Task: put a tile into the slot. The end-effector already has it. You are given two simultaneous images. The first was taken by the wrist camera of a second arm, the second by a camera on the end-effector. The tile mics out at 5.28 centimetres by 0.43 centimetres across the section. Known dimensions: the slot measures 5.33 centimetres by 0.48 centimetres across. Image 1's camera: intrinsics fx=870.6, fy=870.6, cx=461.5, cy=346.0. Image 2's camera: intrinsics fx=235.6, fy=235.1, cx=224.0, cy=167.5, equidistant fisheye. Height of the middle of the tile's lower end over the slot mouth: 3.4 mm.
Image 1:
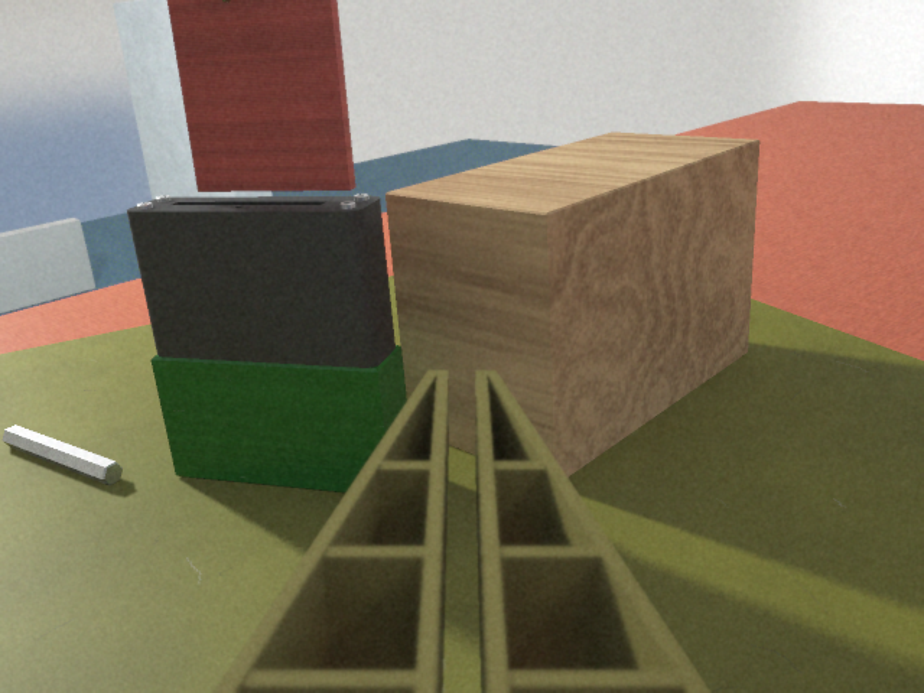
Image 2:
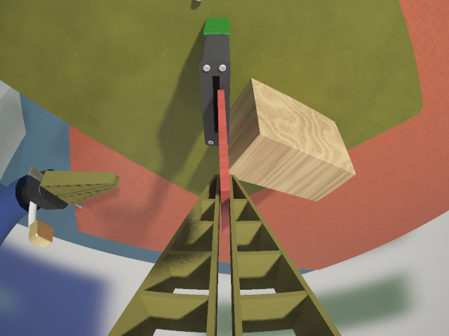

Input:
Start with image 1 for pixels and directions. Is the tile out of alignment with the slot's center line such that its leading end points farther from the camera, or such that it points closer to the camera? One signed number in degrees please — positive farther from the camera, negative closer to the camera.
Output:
-2

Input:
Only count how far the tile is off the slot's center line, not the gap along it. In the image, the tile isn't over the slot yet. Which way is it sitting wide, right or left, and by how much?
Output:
Right, 9 mm

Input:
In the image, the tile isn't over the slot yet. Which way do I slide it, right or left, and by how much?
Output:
Left, 9 mm

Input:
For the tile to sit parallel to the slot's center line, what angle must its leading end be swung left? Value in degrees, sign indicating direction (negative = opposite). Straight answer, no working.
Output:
-1
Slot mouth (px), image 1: (246, 203)
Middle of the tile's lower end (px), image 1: (275, 190)
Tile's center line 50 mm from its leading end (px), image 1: (252, 19)
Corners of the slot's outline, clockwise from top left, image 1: (169, 205), (177, 201), (327, 201), (321, 204)
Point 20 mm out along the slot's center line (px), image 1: (236, 138)
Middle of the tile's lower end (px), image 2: (221, 118)
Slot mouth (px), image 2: (216, 106)
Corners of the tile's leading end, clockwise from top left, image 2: (217, 89), (224, 89), (224, 142), (218, 142)
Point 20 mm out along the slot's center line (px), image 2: (216, 125)
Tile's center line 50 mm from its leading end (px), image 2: (223, 173)
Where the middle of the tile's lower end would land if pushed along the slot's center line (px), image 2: (221, 115)
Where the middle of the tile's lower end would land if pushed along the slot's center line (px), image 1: (276, 200)

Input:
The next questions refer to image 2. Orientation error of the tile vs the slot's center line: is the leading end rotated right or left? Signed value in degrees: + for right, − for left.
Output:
-2

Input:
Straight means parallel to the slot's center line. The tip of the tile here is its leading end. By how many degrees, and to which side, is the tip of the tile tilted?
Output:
2° to the left
